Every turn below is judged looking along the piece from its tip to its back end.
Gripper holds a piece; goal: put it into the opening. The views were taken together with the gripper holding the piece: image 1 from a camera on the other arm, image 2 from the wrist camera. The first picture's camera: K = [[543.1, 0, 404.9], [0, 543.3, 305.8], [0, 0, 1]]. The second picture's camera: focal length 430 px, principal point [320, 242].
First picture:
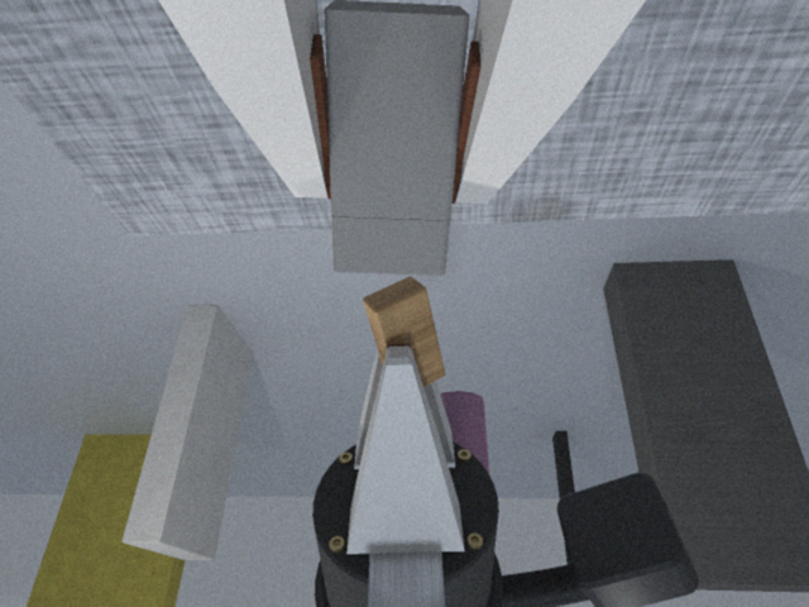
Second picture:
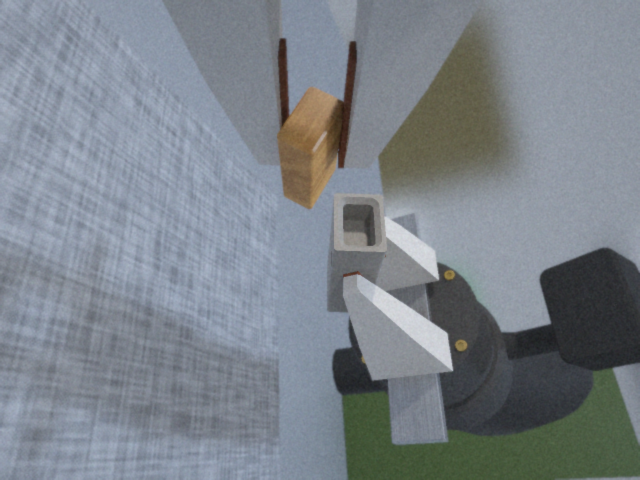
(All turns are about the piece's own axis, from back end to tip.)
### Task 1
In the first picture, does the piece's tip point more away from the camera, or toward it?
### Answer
Toward
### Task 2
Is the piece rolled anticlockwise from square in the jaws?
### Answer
Yes
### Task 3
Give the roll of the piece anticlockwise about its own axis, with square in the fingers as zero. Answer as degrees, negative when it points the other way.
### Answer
27
